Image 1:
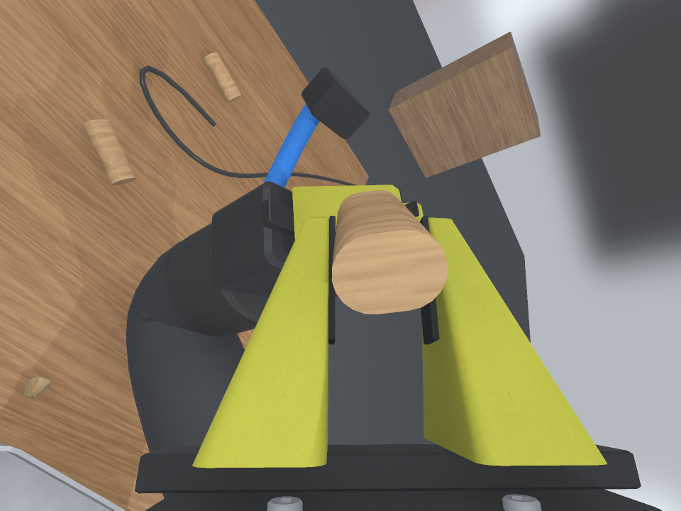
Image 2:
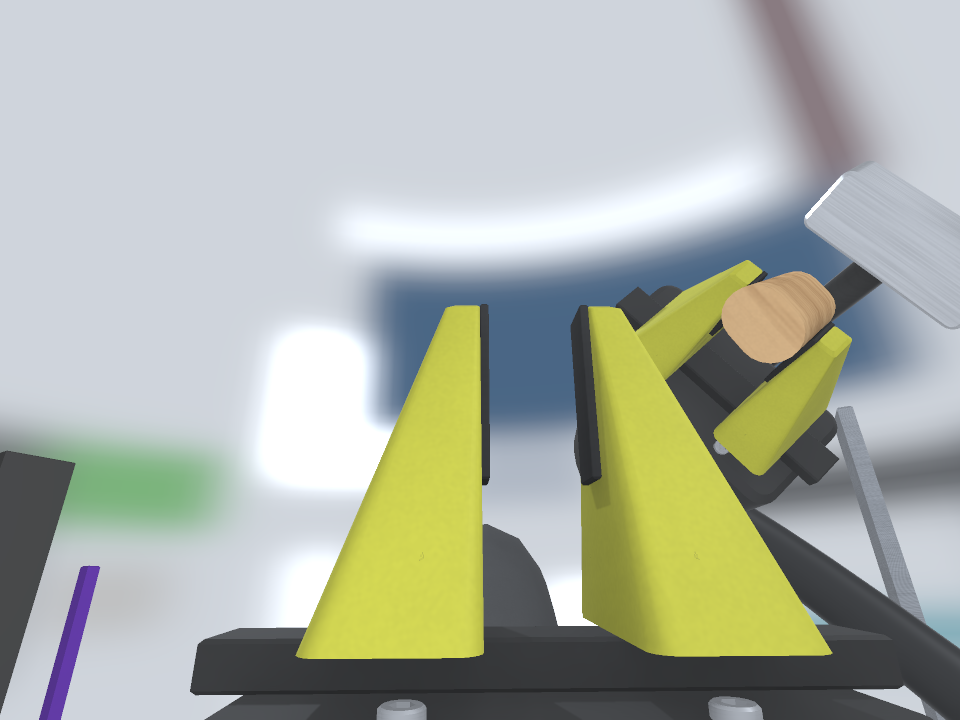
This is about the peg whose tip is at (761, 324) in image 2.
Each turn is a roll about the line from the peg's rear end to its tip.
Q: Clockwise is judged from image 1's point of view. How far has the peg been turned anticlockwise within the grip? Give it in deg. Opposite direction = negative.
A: 8
